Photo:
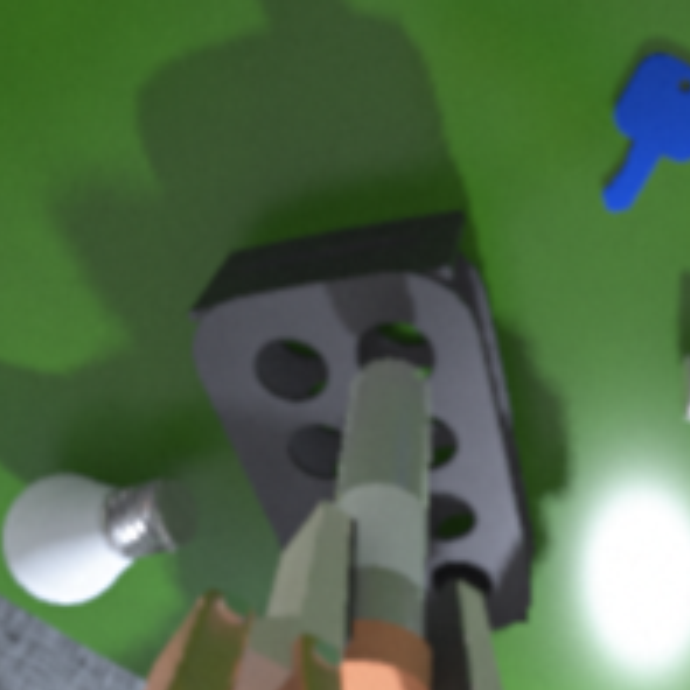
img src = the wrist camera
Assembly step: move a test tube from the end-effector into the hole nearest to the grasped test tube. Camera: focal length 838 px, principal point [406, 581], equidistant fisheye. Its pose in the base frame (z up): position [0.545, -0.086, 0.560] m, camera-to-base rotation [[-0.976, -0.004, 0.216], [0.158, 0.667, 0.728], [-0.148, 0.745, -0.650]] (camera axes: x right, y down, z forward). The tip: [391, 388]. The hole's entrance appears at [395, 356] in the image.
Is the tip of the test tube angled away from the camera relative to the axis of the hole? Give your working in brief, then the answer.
Tip at [391, 388]
50 mm back along its center line: [377, 543]
If it were straight, that would be at [351, 531]
The difference has a component of 6.2 px away from the camera
At about 3.34 px/mm, that's 6.2 / 3.34 = 1.9 mm
Its tail end leans asin(1.9 / 50) = 2° that way, so its tip points towards the camera
Final answer: No
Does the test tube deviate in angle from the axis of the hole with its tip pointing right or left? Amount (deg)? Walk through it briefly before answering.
Tip at [391, 388]
50 mm back along its center line: [377, 543]
If it were straight, that would be at [351, 531]
The difference has a component of 28.2 px right
At about 4.9 px/mm, that's 28.2 / 4.9 = 5.8 mm
Its tail end leans asin(5.8 / 50) = 7° that way, so its tip points left
Final answer: 7° left
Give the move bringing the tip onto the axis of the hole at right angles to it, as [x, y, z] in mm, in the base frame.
[0.2, -2.8, 0.0]
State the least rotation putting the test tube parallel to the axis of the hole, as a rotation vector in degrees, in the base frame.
[5, 5, 0]
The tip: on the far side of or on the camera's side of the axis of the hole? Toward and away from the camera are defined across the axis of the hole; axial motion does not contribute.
Far side
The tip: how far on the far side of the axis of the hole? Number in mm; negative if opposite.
2.5
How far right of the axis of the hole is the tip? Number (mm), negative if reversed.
1.3
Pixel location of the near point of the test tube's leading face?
[399, 361]
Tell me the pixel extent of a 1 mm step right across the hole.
4.0
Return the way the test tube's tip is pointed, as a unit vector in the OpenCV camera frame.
[0.04, -0.79, 0.61]
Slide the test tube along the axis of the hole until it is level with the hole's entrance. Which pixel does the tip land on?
[397, 365]
